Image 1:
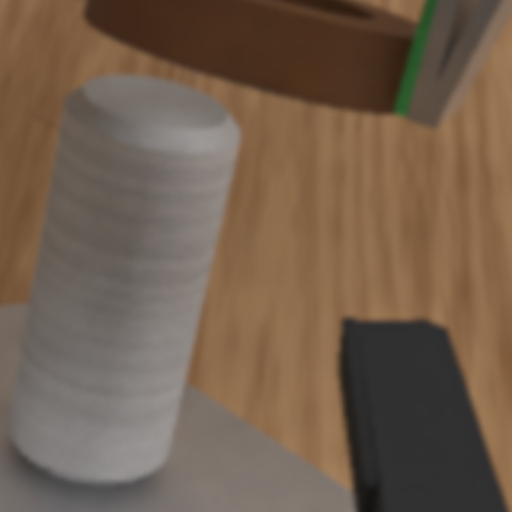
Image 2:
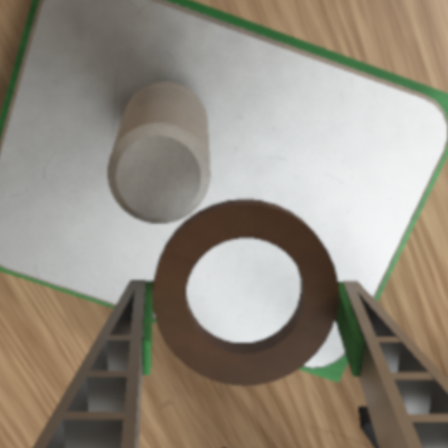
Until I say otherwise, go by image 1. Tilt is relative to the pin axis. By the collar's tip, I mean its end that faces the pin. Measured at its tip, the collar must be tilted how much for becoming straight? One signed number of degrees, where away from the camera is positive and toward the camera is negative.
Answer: +9.2°
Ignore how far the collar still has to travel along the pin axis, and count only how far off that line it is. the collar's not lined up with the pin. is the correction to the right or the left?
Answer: to the left
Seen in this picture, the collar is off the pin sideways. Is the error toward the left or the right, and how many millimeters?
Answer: Toward the right, 7.1 mm
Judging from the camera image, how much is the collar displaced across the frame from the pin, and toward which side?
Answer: 7.1 mm toward the right
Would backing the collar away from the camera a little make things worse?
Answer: No
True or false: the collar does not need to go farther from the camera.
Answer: False
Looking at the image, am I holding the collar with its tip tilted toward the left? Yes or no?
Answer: Yes
